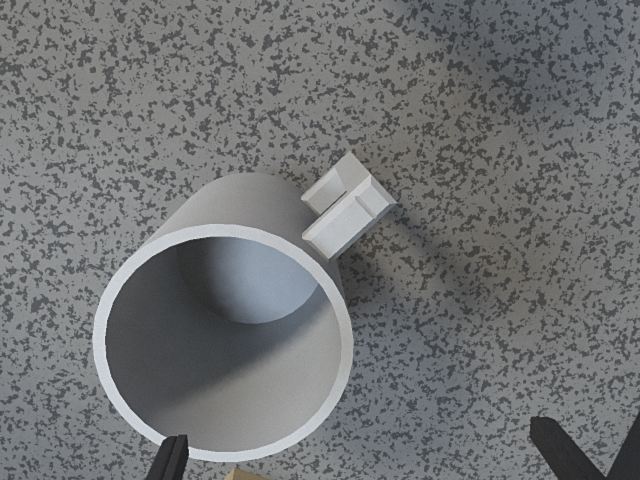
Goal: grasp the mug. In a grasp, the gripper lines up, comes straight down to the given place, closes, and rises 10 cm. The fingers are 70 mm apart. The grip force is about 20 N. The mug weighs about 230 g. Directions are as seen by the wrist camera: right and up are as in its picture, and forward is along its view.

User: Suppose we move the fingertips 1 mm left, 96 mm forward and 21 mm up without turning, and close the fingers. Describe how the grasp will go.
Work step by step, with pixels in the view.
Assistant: Open fingertips: (247, 294) and (432, 286)
Their height above the table: 54 mm
Way in: clear.
The fingers overlap it by 49 mm from their tips.
Width at the pads: 3 mm
Once gripped, the pads press on it head-on.
Weight: about 230 g
Center of mass: (254, 273), 31 mm horizontally from the middle of where it's gripped
The pads can hold that.
Answer: It's held firmly, and lifts cleanly.
